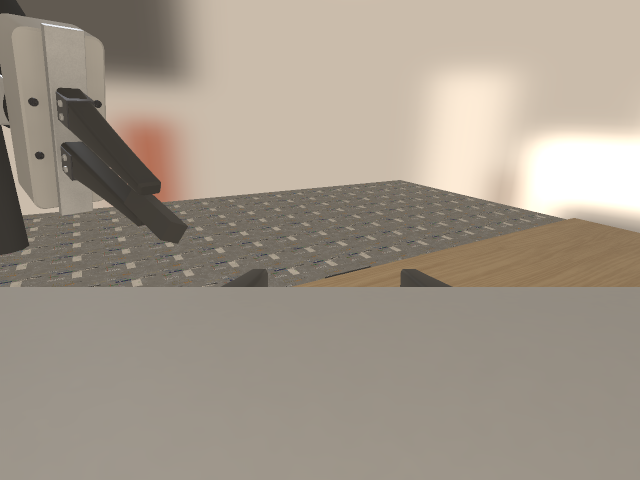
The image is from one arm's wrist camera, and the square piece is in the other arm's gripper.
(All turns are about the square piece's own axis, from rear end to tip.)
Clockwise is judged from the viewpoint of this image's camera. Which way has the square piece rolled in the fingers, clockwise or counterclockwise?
Clockwise
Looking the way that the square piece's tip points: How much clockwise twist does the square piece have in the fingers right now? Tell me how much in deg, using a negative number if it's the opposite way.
-27.6
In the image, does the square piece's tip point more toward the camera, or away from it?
Toward
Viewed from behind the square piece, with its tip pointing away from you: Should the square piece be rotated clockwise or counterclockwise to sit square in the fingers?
Clockwise
